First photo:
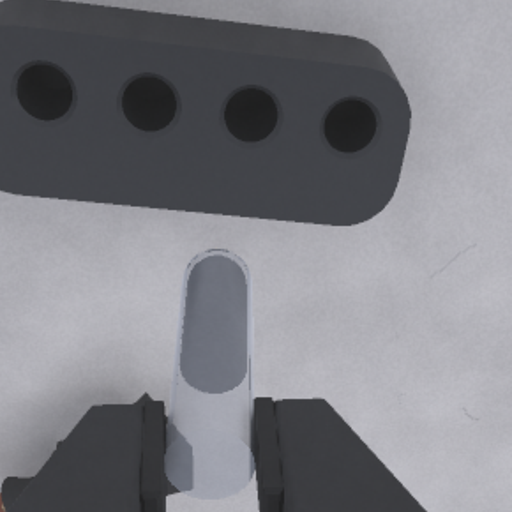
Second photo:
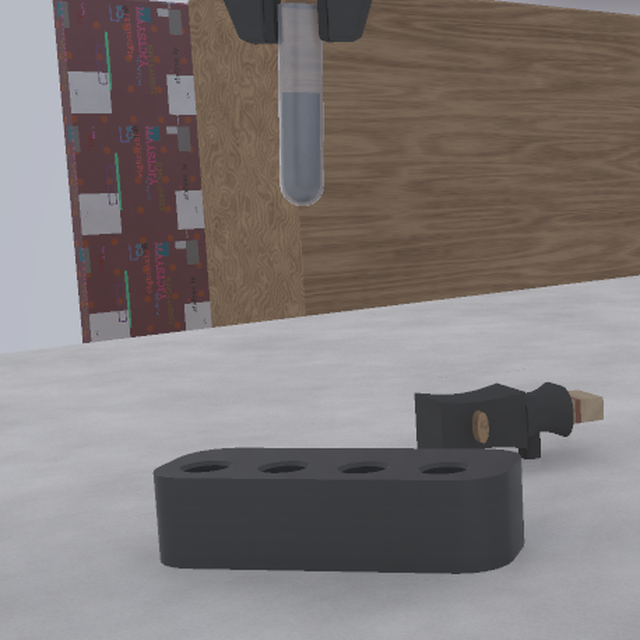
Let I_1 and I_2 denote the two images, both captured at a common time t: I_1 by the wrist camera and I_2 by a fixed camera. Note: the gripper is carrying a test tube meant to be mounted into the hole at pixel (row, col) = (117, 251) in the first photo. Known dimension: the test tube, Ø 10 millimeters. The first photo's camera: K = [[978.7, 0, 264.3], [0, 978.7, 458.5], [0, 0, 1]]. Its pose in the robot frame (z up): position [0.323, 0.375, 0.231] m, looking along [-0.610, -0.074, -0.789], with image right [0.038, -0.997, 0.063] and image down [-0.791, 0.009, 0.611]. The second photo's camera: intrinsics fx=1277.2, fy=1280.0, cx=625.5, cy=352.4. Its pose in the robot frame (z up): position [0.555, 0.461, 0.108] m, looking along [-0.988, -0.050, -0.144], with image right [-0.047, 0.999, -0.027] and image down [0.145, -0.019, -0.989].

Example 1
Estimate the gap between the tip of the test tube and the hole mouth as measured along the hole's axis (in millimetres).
62 mm
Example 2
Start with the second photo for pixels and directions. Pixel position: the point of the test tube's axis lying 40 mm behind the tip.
(300, 30)
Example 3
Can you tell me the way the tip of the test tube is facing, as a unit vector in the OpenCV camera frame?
[-0.02, 0.99, 0.13]
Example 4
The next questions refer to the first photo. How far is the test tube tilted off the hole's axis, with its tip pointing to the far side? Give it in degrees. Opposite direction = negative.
-1
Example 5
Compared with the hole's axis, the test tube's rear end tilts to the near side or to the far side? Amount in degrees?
far side, 1°
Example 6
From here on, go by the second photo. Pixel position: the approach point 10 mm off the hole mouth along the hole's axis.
(281, 426)
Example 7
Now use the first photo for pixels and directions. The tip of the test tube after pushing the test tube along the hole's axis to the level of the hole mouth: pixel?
(209, 122)
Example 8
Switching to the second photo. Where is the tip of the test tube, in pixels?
(302, 205)
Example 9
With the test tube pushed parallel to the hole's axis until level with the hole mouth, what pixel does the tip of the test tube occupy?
(318, 465)
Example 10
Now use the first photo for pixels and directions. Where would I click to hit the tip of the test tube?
(217, 268)
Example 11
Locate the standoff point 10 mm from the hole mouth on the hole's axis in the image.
(254, 135)
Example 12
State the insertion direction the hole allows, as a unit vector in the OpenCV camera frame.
[-0.06, -0.61, 0.79]
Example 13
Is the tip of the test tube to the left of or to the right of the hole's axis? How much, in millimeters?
left, 8 mm
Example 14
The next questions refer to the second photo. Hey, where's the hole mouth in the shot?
(284, 466)
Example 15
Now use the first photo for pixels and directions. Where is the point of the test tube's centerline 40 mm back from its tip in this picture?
(210, 434)
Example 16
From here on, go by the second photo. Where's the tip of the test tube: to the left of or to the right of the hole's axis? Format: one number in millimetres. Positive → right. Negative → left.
+8
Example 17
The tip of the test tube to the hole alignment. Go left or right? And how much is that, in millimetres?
left, 8 mm
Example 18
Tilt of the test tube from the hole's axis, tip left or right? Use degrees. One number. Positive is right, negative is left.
-3
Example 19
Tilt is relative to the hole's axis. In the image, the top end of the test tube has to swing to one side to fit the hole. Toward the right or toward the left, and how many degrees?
Toward the left, 3°
